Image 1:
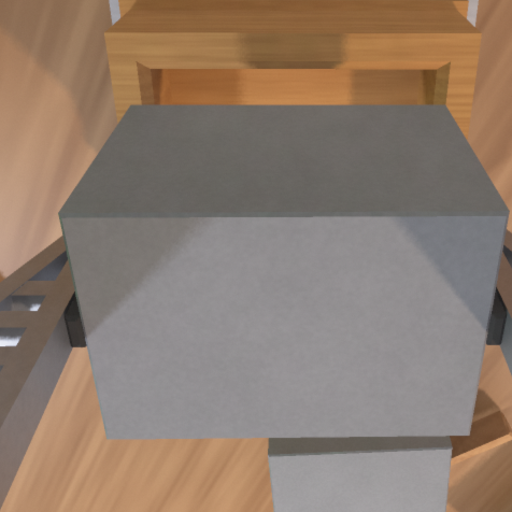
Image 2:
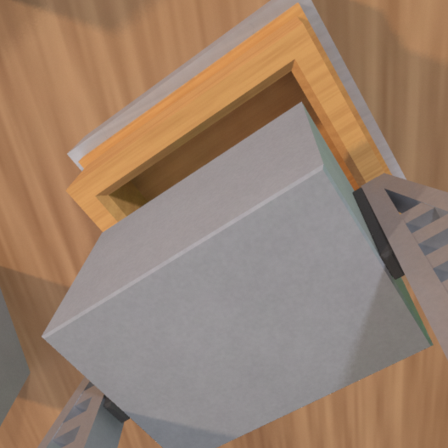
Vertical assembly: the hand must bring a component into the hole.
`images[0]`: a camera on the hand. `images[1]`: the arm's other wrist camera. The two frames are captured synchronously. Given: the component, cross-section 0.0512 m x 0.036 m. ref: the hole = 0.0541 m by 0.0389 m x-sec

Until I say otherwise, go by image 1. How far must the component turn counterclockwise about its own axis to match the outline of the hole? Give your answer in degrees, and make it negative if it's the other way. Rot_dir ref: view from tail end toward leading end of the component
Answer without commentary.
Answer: 0.0
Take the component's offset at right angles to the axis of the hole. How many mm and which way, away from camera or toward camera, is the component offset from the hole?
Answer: 1.1 mm toward the camera.
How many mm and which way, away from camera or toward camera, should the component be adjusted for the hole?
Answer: 1.1 mm away from the camera.
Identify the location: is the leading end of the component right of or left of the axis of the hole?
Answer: Left
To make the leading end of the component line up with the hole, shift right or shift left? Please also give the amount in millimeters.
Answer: Right, 0.8 mm
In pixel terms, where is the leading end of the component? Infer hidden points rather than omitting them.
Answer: x=290, y=202
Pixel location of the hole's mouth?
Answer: x=295, y=167
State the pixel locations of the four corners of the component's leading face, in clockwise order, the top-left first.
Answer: x=134, y=106, x=442, y=106, x=422, y=283, x=158, y=285
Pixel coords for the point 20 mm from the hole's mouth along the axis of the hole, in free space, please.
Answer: x=294, y=214
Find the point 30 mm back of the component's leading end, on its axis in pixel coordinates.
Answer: x=288, y=301
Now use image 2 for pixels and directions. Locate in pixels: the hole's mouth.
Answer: x=240, y=203
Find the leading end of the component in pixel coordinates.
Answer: x=244, y=235
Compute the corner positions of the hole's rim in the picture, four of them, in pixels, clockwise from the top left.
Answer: x=106, y=198, x=291, y=72, x=371, y=208, x=199, y=306
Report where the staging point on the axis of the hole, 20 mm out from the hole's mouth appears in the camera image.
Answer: x=238, y=239
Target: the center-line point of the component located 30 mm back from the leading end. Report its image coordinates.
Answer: x=240, y=312
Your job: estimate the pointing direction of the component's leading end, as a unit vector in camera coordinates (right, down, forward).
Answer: [-0.01, -0.51, 0.86]
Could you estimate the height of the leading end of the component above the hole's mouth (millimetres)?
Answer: 17.4 mm
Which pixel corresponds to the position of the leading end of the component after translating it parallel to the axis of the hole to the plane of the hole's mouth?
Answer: x=245, y=205
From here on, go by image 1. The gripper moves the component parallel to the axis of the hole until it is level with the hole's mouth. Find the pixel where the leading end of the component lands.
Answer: x=291, y=162
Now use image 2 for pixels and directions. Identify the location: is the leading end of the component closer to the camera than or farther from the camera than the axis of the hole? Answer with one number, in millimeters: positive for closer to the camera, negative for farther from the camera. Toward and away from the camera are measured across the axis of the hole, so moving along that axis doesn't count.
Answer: -0.4
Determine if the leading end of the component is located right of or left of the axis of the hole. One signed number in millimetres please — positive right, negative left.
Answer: +1.3
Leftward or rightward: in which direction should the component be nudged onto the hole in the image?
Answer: Leftward
